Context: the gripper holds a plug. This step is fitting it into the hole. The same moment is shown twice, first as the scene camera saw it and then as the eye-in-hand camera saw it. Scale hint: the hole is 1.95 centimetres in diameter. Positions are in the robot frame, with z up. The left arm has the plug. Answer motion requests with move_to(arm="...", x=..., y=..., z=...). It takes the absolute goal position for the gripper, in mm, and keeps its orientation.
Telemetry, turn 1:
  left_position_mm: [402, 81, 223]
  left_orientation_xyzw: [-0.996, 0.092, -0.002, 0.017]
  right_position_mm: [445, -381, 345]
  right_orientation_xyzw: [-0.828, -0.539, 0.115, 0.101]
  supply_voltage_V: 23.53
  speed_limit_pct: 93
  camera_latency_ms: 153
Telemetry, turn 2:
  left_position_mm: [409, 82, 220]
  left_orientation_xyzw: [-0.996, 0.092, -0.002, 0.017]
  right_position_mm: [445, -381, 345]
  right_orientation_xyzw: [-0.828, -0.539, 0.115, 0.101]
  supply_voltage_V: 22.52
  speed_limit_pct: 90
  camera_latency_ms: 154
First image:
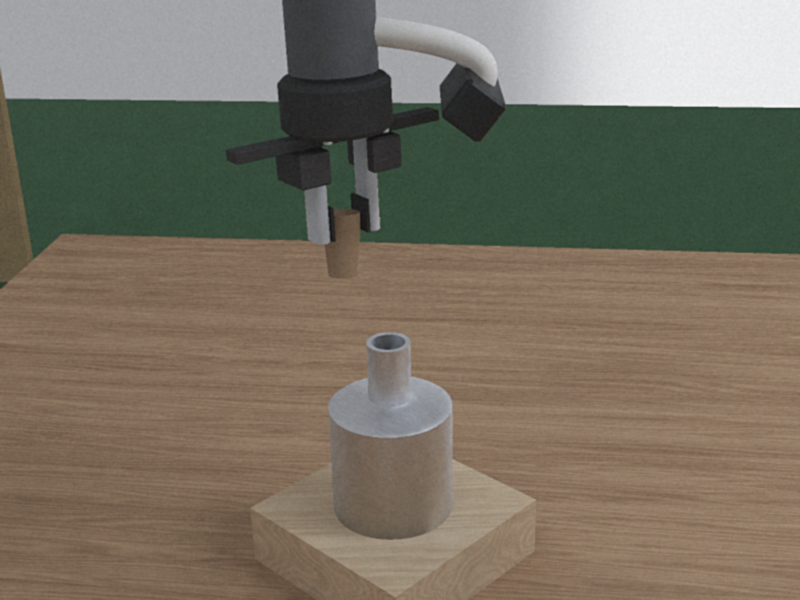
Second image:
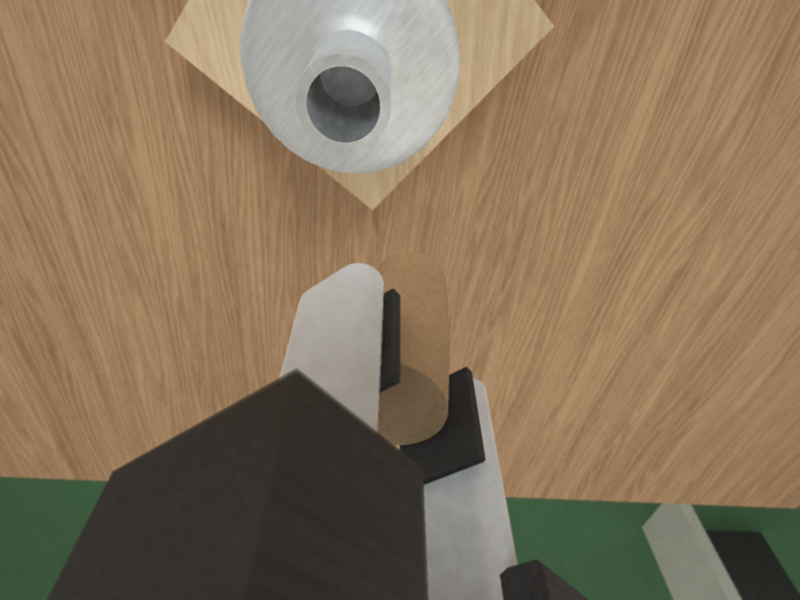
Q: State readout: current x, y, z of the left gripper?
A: [409, 82, 220]

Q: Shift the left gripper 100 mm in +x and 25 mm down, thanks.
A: move_to(arm="left", x=509, y=82, z=195)
